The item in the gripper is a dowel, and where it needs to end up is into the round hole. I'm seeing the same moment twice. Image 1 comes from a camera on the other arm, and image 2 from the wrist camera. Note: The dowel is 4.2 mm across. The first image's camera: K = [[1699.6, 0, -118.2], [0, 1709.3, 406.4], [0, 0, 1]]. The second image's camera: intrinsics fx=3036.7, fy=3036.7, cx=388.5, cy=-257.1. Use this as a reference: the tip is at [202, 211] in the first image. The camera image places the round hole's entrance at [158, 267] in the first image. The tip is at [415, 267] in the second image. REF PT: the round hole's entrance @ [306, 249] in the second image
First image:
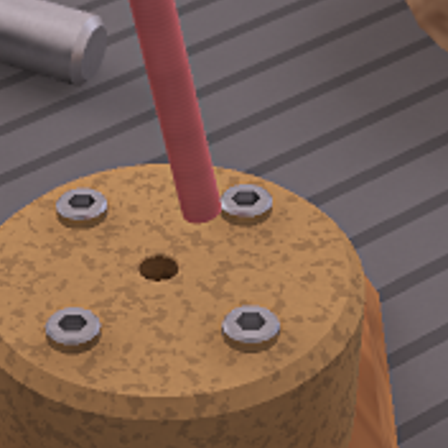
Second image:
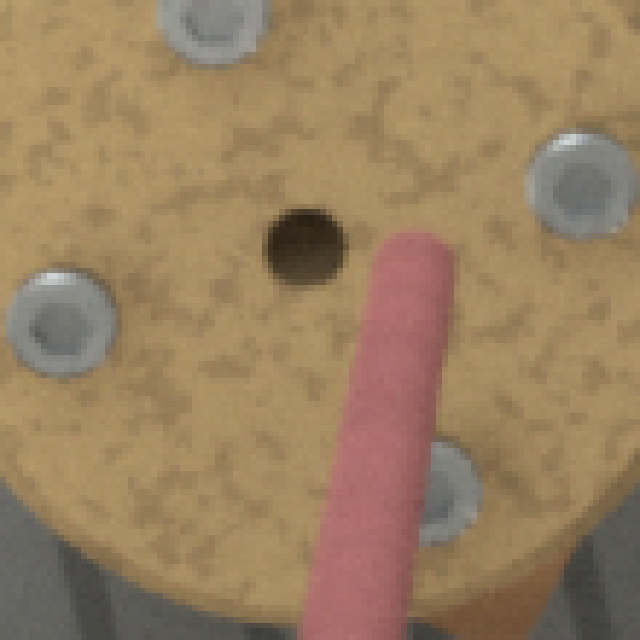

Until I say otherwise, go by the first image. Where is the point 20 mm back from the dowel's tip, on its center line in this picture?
[163, 48]

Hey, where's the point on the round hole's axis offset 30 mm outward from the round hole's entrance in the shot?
[154, 31]

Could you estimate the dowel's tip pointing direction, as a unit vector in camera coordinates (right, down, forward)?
[0.31, 0.72, 0.62]

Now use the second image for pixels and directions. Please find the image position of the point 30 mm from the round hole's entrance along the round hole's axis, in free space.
[293, 465]

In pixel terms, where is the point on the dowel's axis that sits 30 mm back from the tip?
[354, 620]

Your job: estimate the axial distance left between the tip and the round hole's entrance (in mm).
10.6 mm

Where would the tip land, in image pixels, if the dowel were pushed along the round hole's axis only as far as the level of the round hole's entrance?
[412, 203]

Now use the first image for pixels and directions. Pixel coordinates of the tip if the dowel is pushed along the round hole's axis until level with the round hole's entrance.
[201, 289]

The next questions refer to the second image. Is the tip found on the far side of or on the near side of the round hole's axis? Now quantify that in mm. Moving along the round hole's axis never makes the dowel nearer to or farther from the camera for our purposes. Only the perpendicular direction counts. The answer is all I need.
Near side, 2.6 mm

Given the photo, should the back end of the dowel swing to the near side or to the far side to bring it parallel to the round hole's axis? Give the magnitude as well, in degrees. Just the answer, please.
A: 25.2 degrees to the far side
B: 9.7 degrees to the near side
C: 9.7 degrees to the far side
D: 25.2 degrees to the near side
B

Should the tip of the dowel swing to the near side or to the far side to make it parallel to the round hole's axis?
Far side

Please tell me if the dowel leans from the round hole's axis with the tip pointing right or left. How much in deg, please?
Right, 5.5 degrees

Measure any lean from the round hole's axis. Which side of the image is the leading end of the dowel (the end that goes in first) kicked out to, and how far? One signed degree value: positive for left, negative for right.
-5.5°

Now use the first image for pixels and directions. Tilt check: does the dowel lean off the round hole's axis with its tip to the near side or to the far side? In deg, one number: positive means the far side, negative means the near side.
-0.9
